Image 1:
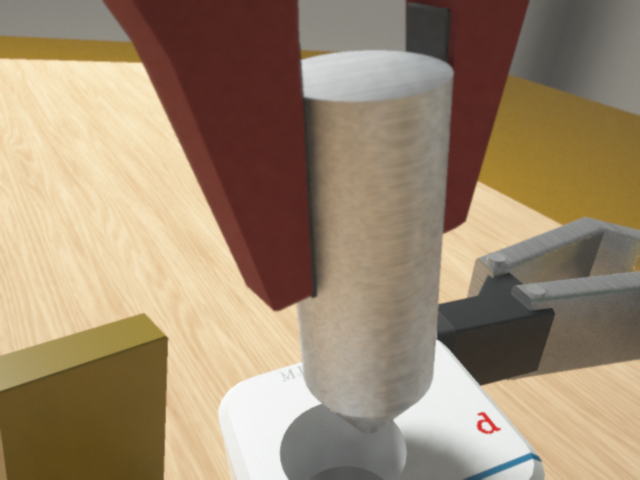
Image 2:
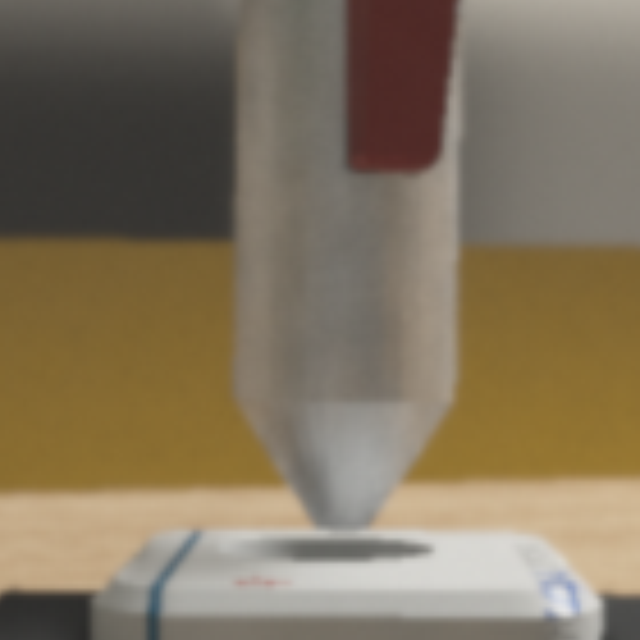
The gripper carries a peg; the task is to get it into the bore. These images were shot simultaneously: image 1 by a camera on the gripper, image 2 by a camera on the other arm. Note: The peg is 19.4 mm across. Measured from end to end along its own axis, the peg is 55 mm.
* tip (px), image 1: [368, 421]
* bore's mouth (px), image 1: [342, 448]
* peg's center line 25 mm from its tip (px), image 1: [366, 294]
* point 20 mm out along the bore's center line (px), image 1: [337, 351]
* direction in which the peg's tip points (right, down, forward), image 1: [0.05, 0.85, 0.52]
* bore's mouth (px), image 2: [327, 548]
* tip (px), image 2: [341, 528]
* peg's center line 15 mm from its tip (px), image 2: [344, 359]
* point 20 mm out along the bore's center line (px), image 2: [330, 329]
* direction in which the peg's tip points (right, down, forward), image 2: [-0.02, 1.00, 0.04]
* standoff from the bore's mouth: 2.4 mm
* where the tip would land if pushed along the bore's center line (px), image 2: [341, 555]
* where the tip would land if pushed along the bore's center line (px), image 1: [368, 431]
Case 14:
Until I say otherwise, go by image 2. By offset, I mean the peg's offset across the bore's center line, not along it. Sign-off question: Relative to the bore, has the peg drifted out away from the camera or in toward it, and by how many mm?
In toward the camera, 5.1 mm
